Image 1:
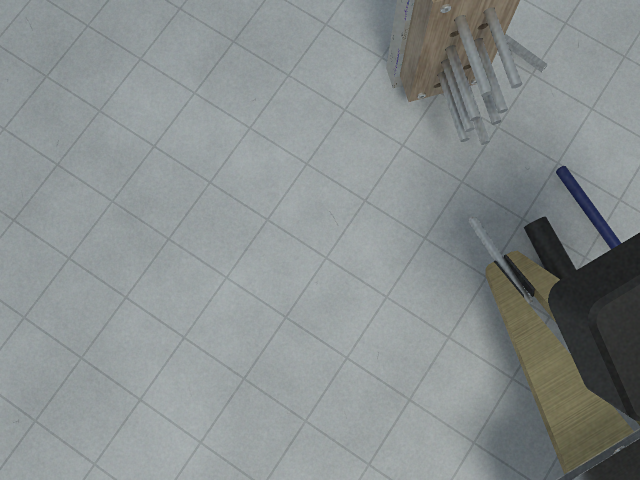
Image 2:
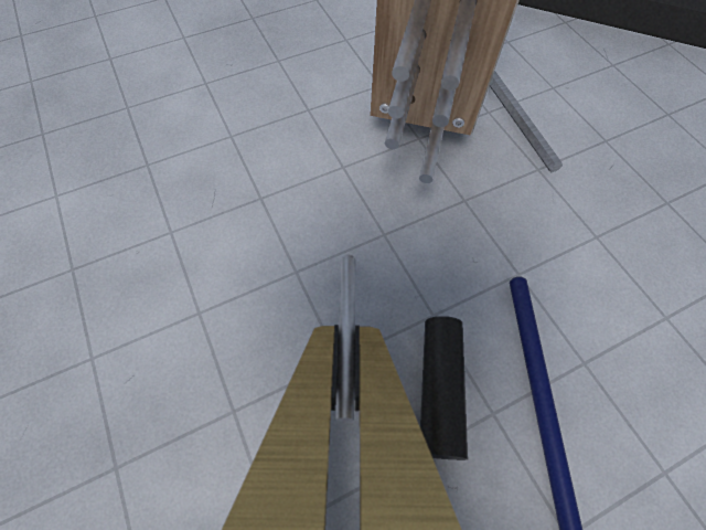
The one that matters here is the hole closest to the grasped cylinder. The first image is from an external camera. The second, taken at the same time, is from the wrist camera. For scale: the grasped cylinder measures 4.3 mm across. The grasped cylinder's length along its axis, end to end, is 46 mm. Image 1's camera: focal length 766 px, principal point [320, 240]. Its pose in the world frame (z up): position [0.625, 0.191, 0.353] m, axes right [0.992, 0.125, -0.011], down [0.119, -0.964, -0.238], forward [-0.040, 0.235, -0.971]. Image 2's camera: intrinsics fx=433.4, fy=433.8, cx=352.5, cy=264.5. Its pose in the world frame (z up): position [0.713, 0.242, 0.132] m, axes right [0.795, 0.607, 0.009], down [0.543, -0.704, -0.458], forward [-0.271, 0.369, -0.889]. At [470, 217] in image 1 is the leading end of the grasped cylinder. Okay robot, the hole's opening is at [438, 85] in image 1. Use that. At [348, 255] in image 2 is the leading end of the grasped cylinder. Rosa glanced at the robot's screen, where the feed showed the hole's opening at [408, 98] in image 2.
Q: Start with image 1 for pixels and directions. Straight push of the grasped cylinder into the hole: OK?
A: Not yet. Tilt the grasped cylinder's tail end 15° left, pivoting on its tip. Move the grasped cylinder 5 mm right and 1 mm towards the camera. Then guide it straight in.
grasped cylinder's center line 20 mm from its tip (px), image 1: [495, 254]
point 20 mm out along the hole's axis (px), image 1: [451, 124]
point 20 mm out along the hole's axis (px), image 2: [396, 141]
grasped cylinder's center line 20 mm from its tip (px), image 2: [347, 319]
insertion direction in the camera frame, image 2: [0.25, -0.86, 0.45]
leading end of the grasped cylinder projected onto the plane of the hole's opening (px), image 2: [394, 102]
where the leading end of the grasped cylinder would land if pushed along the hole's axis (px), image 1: [427, 90]
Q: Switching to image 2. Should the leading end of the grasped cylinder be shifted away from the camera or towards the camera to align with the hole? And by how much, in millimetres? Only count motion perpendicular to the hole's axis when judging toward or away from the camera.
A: 3 mm towards
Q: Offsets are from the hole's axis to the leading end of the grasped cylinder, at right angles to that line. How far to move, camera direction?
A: 3 mm toward the camera.
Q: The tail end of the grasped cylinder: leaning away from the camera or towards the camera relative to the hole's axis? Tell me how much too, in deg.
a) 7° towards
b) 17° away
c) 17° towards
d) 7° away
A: a
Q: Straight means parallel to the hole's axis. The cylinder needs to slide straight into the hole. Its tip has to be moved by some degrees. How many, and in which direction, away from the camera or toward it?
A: 7 degrees, toward the camera.
